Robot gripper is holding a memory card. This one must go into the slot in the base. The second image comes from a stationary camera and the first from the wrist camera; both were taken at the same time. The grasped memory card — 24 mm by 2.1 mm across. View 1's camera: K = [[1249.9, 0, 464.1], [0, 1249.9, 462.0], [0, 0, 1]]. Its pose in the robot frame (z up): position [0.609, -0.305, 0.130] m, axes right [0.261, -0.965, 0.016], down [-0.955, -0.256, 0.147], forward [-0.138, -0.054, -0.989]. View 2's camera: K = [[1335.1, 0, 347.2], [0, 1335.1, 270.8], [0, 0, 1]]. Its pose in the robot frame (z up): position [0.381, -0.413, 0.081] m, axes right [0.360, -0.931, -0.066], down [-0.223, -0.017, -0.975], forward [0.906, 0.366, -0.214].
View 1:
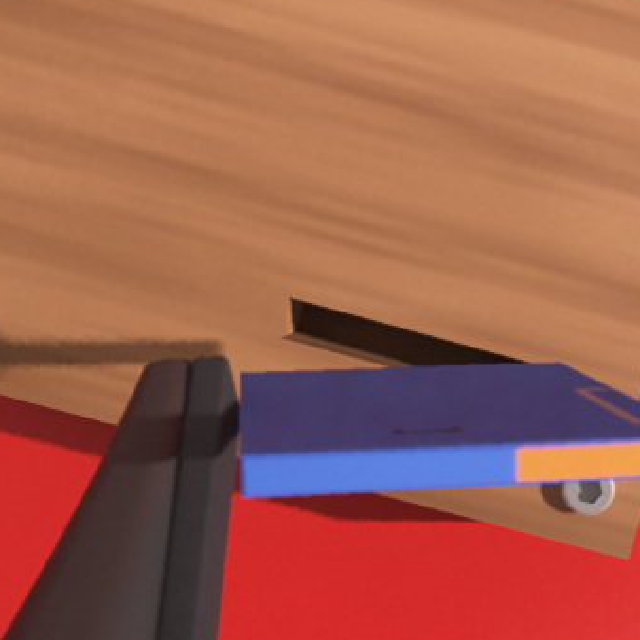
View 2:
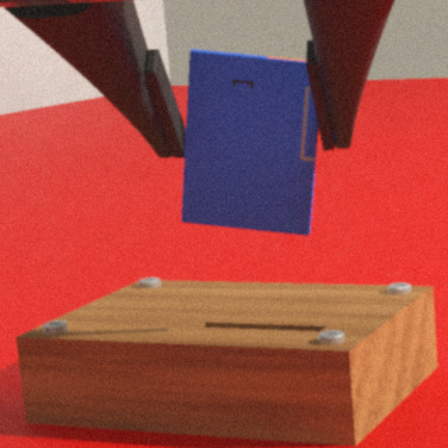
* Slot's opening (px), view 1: [423, 354]
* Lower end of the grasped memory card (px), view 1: [403, 380]
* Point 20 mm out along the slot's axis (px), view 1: [418, 371]
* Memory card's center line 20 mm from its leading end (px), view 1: [445, 426]
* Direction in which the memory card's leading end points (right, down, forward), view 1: [-0.17, -0.20, 0.96]
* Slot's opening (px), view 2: [260, 326]
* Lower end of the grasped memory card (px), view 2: [245, 228]
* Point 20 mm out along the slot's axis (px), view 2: [252, 222]
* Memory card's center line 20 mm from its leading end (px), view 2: [252, 122]
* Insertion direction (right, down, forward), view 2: [0.07, 0.97, 0.21]
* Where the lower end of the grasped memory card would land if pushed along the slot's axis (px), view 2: [254, 327]
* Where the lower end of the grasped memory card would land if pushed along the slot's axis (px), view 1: [410, 363]

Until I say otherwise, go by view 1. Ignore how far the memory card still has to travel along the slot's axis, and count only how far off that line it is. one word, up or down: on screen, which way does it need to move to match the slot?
up

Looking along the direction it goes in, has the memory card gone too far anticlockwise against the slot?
Yes

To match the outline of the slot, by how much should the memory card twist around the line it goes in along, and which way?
Clockwise, 16°.

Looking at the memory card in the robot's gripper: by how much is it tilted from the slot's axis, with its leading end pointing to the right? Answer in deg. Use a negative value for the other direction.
-9

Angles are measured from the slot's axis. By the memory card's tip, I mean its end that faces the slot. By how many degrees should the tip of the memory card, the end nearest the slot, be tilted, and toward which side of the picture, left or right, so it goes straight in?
9° to the right

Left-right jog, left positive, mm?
-1 mm

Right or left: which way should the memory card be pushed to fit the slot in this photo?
It should be pushed to the right.

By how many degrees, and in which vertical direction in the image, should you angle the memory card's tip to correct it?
3° down

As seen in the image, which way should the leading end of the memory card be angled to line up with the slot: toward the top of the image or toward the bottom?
bottom
